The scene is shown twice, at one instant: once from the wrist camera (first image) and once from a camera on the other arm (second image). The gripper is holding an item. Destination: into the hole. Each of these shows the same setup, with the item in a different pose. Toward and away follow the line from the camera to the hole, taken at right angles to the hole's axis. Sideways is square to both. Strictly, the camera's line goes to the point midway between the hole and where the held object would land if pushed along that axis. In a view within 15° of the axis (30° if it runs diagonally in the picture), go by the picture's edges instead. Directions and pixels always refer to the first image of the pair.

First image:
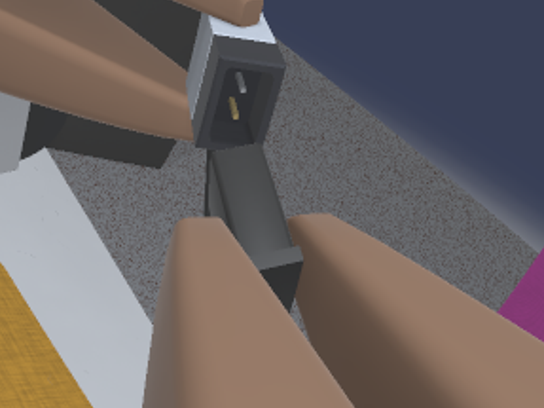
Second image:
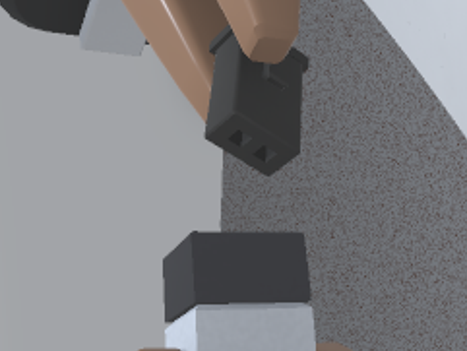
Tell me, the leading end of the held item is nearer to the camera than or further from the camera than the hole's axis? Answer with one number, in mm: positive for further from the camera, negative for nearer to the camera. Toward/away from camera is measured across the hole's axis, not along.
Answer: 2
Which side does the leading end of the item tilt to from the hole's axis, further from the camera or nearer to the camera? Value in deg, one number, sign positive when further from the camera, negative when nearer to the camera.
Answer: -22
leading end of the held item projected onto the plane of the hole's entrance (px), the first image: (224, 129)

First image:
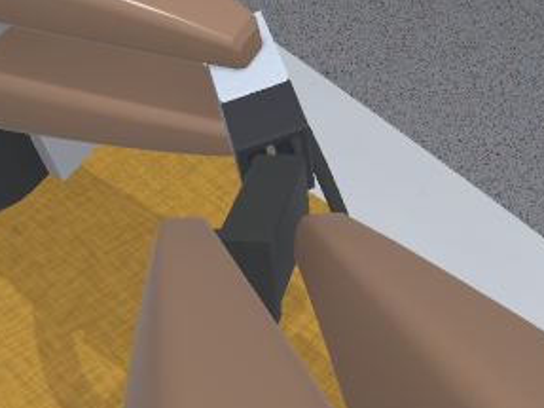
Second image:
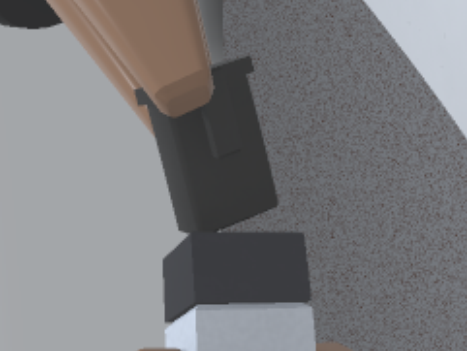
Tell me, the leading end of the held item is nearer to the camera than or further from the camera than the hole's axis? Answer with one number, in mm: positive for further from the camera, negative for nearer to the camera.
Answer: 0
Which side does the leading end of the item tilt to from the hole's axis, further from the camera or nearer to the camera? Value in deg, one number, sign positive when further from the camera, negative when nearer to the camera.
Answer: 25
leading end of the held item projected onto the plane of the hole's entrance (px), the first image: (277, 170)

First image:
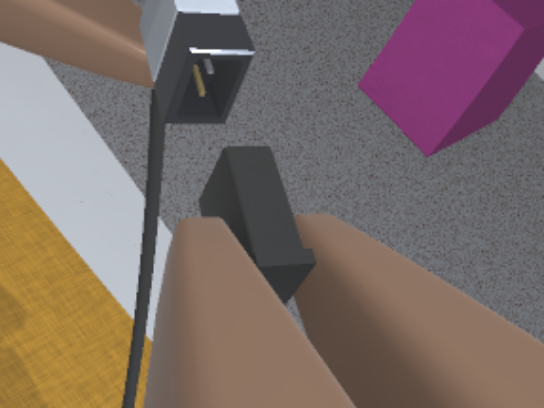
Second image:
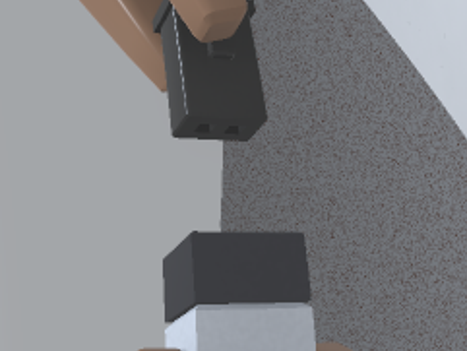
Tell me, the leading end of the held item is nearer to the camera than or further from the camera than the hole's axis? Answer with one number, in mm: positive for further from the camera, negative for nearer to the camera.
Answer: 0
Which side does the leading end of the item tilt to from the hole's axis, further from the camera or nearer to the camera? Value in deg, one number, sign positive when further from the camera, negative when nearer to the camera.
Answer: 0
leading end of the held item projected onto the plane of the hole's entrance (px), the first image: (208, 90)

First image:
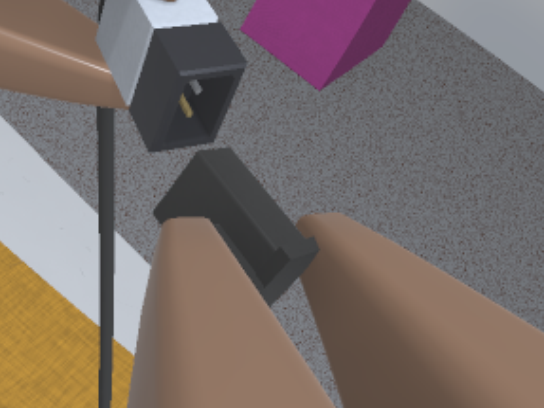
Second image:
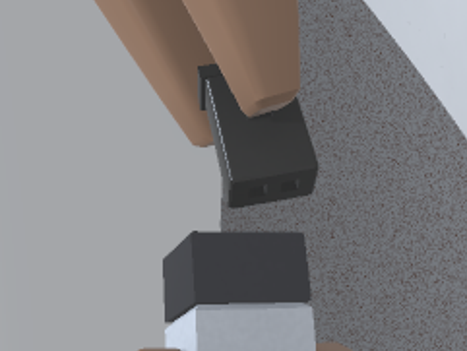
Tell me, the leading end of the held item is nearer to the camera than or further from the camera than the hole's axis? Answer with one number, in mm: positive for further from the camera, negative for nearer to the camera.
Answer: 3
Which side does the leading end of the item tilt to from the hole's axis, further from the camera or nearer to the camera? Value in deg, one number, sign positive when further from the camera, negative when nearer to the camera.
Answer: -6
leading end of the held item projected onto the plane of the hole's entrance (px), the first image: (172, 142)

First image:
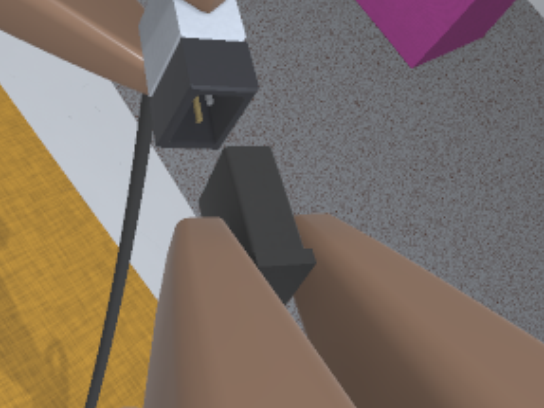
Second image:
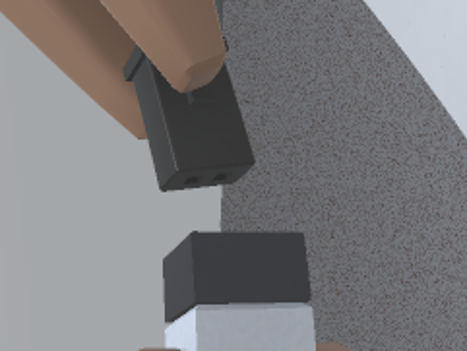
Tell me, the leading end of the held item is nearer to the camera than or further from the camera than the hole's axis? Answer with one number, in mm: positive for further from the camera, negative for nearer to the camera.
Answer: -1
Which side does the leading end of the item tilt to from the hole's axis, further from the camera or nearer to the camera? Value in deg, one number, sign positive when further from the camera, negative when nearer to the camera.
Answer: 8
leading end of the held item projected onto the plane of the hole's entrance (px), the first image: (222, 114)
